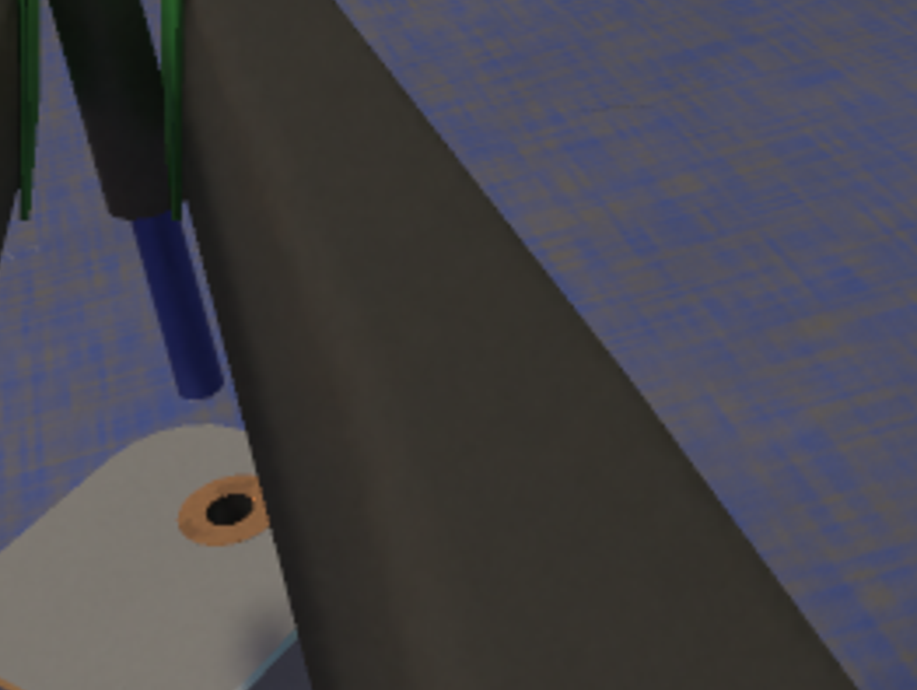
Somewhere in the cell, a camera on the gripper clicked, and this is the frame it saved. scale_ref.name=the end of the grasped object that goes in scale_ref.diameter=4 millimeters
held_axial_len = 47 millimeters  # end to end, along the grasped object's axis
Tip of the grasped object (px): (202, 391)
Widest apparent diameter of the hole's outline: 50 px
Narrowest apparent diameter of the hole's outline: 31 px
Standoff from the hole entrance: 12 mm
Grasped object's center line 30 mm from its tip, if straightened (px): (111, 62)
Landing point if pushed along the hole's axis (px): (236, 512)
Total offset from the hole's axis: 1 mm
